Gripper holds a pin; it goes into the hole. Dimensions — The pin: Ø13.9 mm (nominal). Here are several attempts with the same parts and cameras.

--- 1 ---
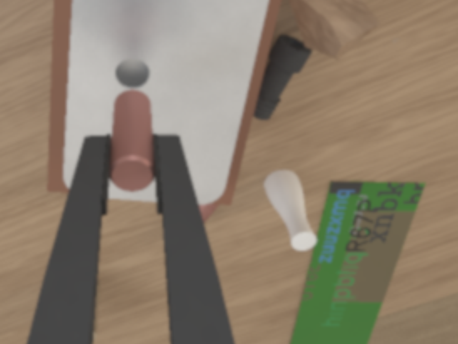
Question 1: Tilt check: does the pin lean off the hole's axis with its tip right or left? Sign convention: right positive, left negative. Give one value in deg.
0
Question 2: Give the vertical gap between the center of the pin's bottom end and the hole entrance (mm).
23

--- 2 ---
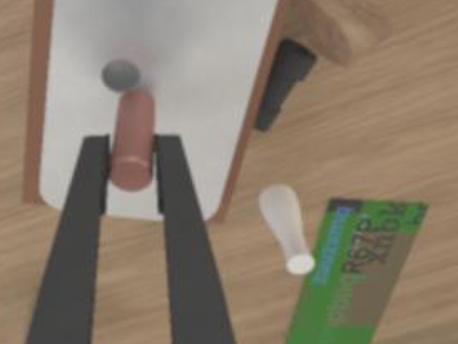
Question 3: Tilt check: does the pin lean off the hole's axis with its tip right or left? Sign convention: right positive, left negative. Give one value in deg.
+3
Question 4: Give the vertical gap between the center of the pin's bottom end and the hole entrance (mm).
2

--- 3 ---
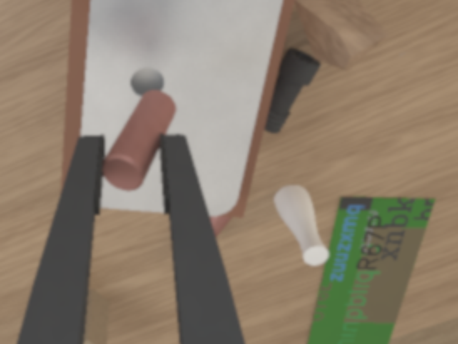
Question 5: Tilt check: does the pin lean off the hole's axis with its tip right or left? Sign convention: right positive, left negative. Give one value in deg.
+19
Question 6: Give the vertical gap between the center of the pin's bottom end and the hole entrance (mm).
27

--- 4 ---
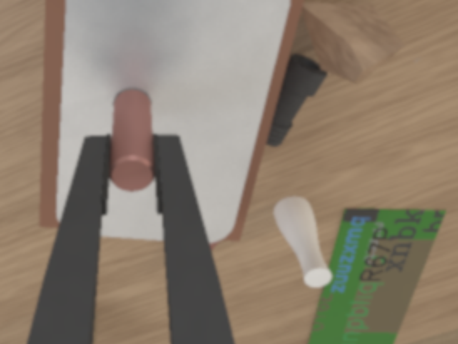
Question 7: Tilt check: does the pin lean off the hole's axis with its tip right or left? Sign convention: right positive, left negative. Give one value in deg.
0
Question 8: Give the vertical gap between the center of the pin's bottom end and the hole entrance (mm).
0

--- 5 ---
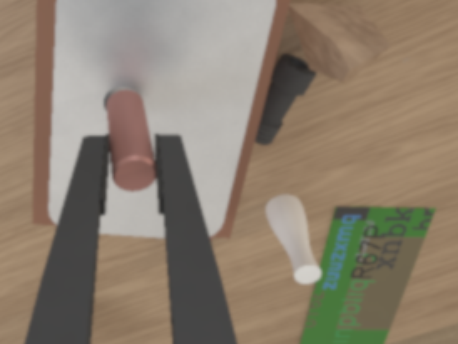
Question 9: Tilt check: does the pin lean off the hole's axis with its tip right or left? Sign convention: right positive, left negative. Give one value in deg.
-5
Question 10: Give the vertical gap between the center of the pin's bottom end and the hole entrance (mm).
4

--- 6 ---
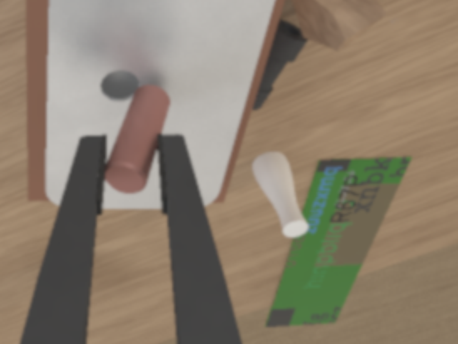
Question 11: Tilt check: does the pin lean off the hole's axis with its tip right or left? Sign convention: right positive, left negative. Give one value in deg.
+18
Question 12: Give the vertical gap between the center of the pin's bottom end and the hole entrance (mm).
3

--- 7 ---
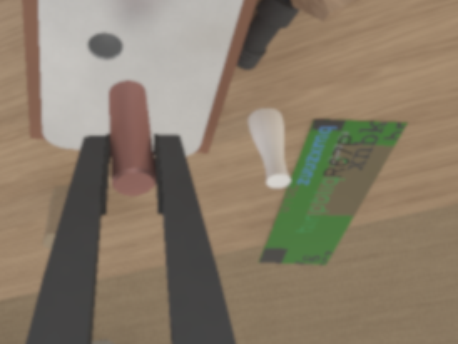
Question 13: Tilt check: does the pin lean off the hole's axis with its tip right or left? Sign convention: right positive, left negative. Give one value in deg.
-6
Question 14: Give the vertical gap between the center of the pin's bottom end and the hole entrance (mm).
24

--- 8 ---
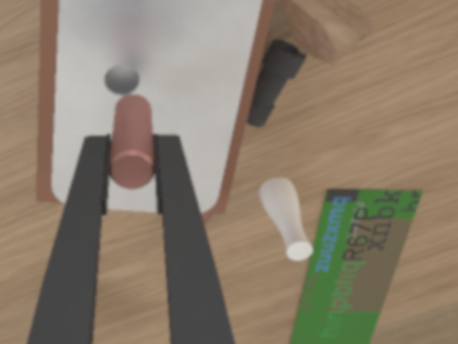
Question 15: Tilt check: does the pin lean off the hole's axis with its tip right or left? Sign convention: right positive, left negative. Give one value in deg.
+1
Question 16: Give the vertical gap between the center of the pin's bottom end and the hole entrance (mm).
17
